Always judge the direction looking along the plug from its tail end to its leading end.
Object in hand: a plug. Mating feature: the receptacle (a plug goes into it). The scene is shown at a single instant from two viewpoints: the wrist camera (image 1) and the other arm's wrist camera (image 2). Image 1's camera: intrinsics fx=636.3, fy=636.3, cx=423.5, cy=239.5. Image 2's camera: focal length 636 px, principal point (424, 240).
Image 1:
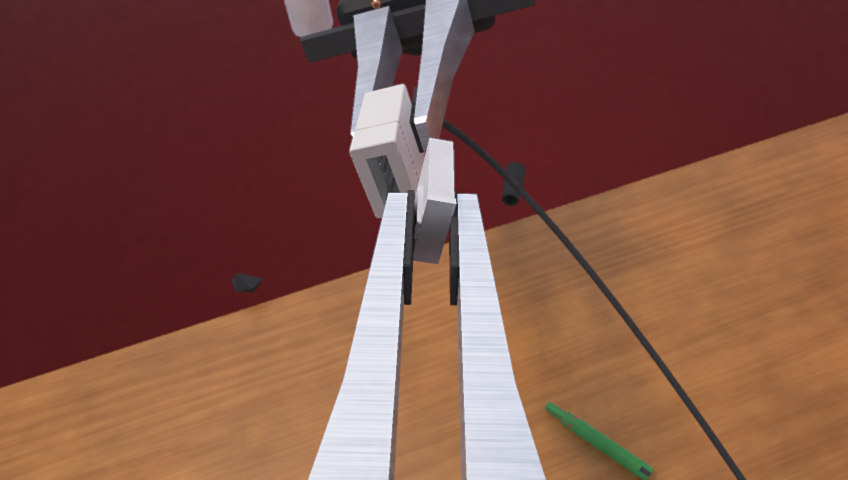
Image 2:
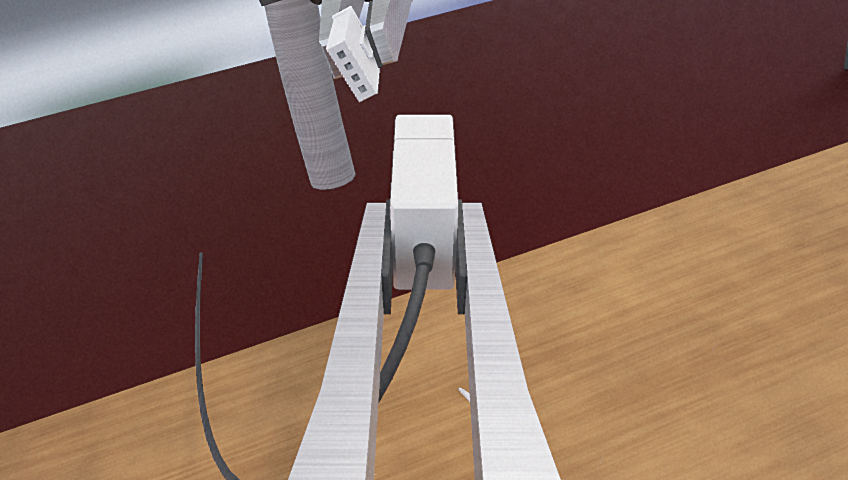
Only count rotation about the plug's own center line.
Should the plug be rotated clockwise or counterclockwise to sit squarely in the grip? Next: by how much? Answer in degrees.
11° counterclockwise

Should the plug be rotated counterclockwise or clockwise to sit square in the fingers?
Counterclockwise

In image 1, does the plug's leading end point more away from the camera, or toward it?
Away
